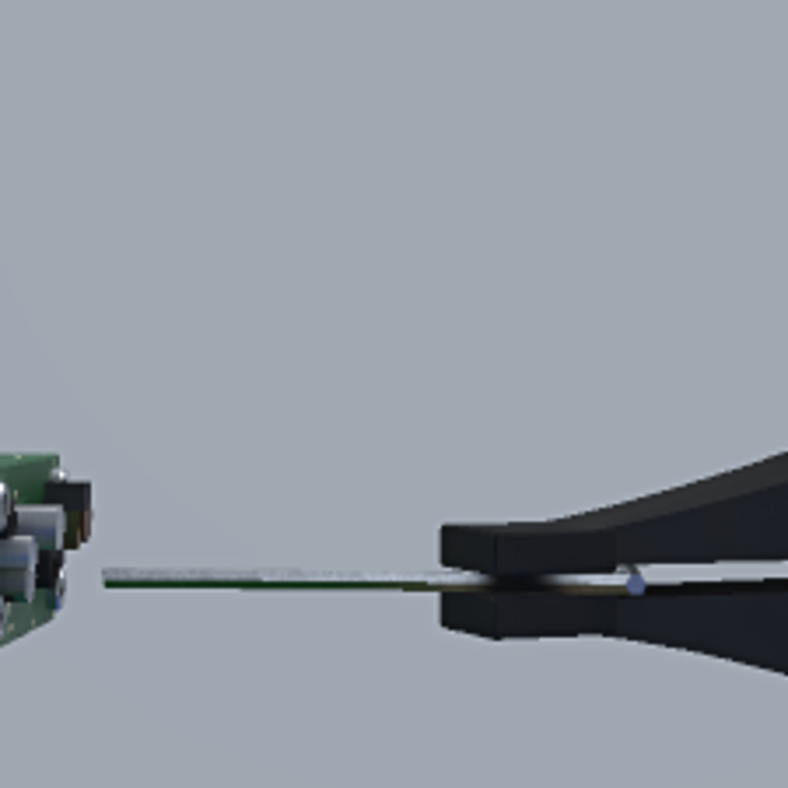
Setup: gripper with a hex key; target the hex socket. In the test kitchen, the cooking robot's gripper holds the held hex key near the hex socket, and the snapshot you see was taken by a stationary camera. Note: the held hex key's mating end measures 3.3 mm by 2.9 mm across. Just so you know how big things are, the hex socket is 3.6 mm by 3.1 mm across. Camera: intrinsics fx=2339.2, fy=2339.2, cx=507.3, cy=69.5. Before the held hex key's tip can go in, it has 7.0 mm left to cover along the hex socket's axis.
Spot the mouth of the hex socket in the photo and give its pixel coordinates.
[56, 566]

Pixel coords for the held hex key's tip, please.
[104, 577]

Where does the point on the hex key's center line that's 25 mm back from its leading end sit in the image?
[266, 579]

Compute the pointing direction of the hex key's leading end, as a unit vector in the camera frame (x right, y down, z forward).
[-1.00, -0.01, 0.01]

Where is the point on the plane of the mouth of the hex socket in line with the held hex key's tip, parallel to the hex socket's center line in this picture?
[59, 577]

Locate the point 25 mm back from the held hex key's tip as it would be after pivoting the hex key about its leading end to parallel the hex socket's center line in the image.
[266, 579]

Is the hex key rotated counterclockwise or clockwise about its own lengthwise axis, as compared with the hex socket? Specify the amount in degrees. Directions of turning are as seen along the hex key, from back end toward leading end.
Hard to tell from this view: probably between 30 deg clockwise and 44 deg counterclockwise. A closer look or another angle would help.

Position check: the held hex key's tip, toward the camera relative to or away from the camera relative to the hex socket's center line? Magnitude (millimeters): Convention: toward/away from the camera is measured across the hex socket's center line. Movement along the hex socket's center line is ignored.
Unclear from this view: somewhere between 3.0 mm toward and 9.0 mm away. A closer look or another angle would help.

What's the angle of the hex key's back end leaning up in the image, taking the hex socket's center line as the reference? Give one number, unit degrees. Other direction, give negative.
0
